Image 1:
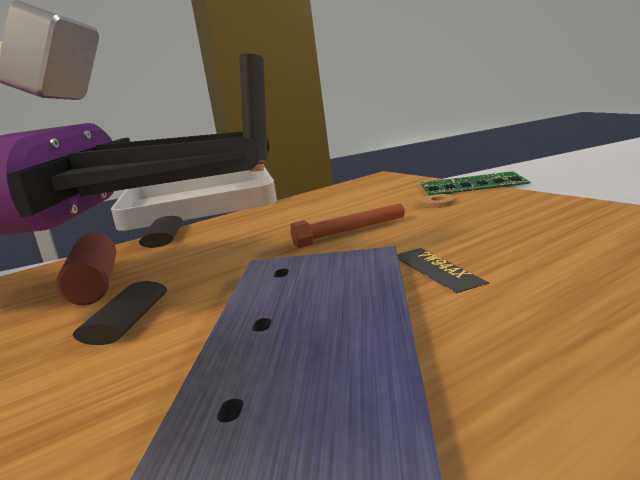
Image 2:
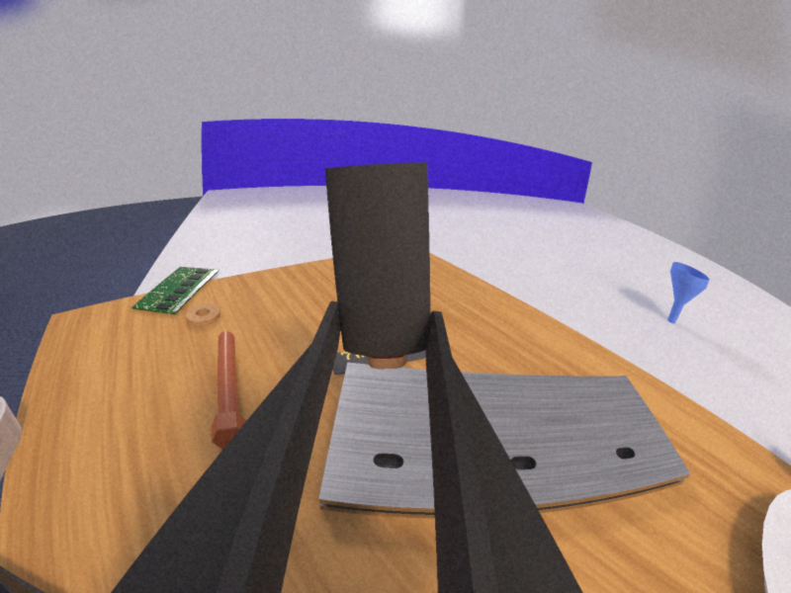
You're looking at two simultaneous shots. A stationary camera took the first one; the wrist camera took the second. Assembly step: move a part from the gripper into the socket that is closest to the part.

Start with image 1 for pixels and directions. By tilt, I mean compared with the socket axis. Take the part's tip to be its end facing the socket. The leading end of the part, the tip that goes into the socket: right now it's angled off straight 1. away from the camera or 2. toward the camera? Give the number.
2
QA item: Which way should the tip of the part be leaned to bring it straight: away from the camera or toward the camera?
The tip should be leaned 7° away from the camera.
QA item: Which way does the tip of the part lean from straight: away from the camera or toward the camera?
The tip leans 7° toward the camera.
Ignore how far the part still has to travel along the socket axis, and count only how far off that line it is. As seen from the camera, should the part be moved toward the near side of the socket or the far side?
near
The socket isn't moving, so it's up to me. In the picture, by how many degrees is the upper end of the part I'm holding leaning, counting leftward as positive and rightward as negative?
-7°
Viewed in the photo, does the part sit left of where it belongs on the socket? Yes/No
Yes
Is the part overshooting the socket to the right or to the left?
left
